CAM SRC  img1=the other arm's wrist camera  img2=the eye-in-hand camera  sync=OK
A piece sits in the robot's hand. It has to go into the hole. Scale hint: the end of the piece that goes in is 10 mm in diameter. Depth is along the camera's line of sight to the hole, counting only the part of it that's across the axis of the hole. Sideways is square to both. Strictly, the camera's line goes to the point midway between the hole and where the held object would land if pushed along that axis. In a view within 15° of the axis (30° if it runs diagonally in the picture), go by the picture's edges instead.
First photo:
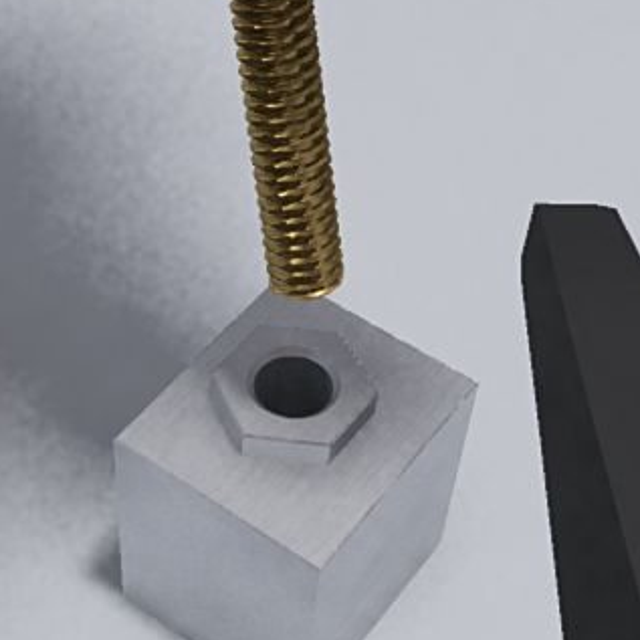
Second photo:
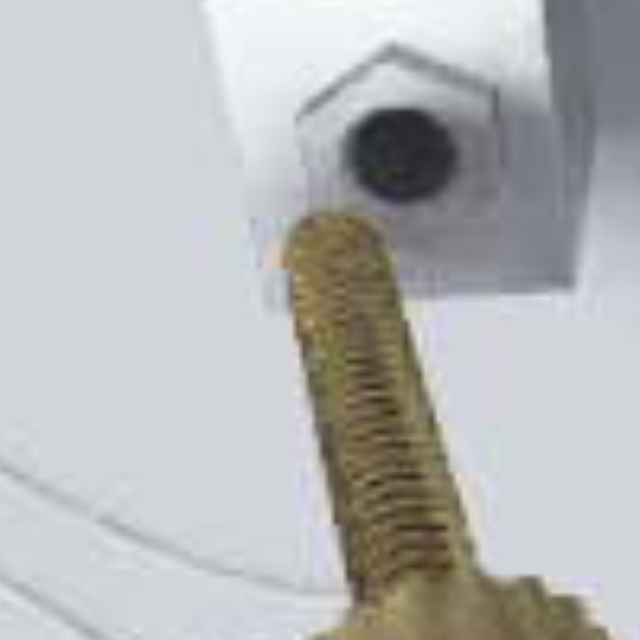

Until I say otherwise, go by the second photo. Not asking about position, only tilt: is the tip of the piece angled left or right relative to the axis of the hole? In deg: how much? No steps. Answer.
Left, 18.0 deg
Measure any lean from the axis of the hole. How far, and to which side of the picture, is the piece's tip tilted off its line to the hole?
18.0° to the left
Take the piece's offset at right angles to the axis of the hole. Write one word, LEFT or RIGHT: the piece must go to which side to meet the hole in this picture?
RIGHT
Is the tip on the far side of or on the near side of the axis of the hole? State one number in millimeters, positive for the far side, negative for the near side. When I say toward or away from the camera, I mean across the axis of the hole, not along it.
-1.2
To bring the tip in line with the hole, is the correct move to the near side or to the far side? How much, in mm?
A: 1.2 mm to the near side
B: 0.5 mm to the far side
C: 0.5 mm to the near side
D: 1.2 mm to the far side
D
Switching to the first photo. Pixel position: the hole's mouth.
(293, 382)
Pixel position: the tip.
(307, 281)
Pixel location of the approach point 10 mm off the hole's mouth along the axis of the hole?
(297, 336)
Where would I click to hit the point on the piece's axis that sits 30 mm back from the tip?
(279, 65)
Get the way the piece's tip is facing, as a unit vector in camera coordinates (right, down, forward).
[0.15, 0.81, 0.56]
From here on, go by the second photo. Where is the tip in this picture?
(332, 249)
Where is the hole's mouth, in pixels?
(400, 161)
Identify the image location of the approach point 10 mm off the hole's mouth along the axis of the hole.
(385, 201)
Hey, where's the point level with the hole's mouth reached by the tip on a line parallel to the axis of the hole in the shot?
(376, 142)
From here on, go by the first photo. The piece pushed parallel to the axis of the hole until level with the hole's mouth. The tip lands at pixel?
(296, 400)
